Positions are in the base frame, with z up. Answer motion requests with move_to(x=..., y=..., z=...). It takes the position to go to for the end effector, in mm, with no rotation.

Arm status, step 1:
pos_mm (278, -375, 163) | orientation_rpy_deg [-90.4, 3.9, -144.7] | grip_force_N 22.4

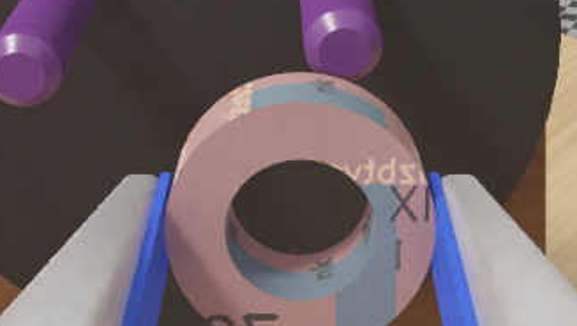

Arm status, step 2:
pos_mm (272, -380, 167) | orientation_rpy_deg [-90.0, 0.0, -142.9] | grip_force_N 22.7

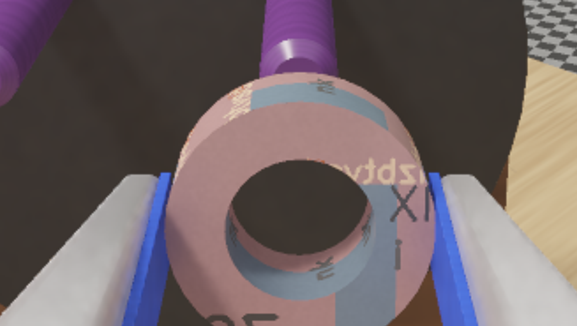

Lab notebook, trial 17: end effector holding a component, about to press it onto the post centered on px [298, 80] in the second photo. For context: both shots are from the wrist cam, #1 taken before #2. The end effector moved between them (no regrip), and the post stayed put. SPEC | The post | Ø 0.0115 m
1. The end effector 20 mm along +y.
move_to(x=272, y=-360, z=167)
